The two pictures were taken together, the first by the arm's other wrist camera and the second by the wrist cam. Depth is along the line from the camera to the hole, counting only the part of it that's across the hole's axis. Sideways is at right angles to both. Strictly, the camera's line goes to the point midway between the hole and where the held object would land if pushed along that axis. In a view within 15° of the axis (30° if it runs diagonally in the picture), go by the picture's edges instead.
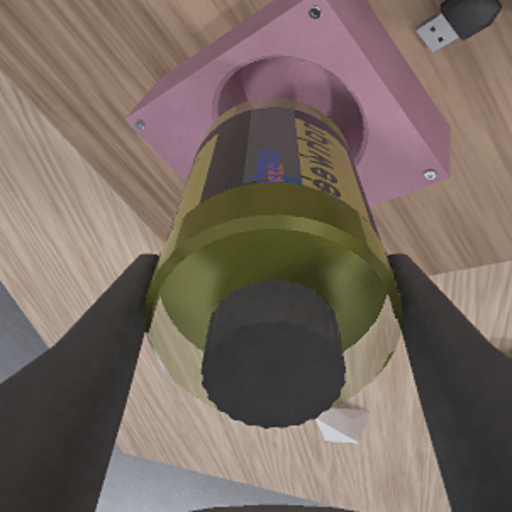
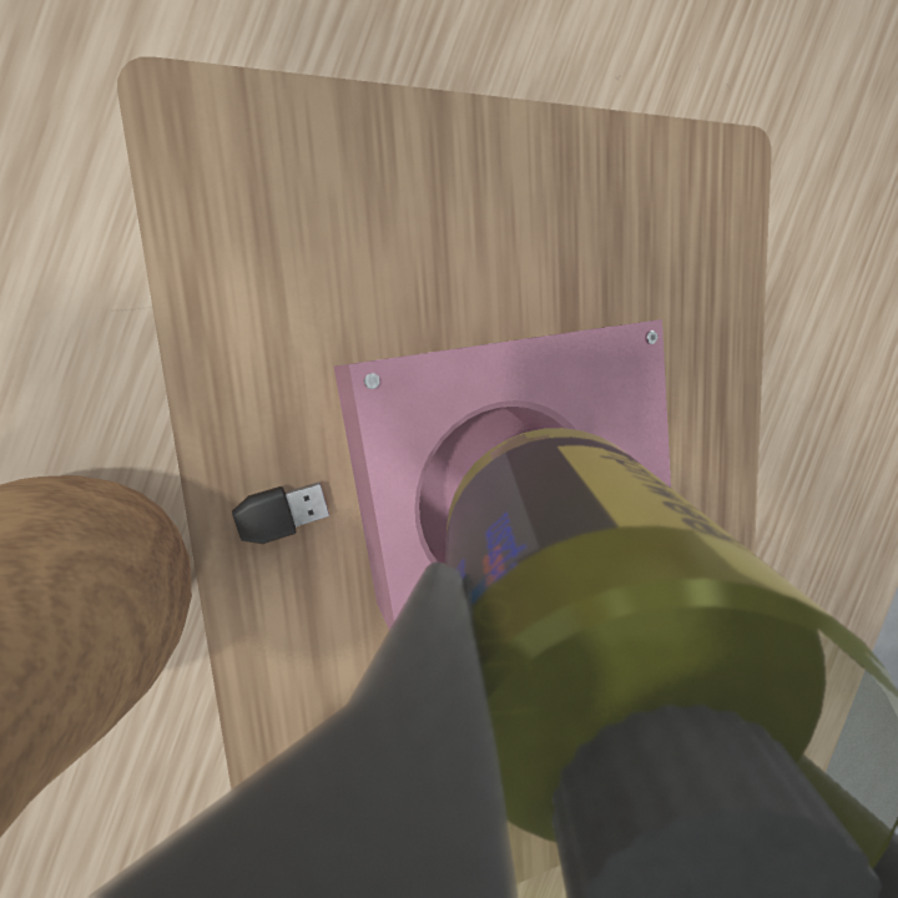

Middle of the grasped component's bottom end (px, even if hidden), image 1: (273, 170)
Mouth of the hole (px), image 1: (287, 128)
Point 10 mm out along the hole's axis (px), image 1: (281, 142)
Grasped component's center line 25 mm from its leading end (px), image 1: (273, 204)
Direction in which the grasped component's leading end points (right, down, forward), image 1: [0.00, -0.39, 0.92]
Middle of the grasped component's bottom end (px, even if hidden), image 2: (550, 528)
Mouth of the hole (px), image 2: (511, 501)
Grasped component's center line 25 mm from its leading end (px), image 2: (570, 572)
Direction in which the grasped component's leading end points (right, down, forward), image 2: [0.02, -0.25, 0.97]
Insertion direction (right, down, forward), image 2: [-0.33, -0.14, 0.93]
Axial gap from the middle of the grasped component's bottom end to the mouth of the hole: 28.5 mm
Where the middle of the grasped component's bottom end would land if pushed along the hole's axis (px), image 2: (505, 502)
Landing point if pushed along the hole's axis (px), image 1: (291, 125)
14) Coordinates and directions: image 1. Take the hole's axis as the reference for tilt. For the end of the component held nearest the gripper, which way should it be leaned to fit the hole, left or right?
left
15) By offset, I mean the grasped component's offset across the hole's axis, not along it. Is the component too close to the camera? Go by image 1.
Yes.
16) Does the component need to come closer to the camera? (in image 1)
No.
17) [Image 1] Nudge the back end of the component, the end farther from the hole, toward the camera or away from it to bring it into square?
Away from it
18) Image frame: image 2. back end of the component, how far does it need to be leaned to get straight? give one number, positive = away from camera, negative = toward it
+15°
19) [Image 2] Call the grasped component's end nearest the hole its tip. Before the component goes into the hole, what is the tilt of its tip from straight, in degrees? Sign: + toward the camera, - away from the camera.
-15°
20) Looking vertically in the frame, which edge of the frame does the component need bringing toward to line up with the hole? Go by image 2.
The top edge
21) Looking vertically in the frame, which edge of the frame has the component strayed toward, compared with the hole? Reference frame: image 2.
The bottom edge
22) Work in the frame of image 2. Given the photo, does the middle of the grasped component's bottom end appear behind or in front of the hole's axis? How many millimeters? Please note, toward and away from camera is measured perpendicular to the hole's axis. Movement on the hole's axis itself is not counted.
In front, 1.9 mm
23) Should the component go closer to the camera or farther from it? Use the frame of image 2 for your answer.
Farther
